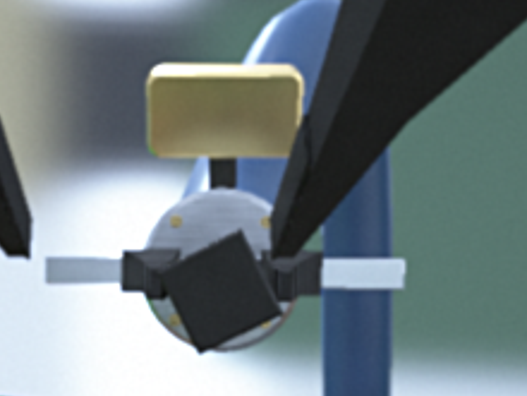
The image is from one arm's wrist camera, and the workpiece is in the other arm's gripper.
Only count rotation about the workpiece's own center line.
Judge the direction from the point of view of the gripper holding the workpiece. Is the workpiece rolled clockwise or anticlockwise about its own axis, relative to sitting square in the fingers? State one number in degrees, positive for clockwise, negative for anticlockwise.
28

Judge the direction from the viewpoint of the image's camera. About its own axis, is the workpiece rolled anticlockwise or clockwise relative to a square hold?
Anticlockwise

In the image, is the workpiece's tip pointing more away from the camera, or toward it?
Toward
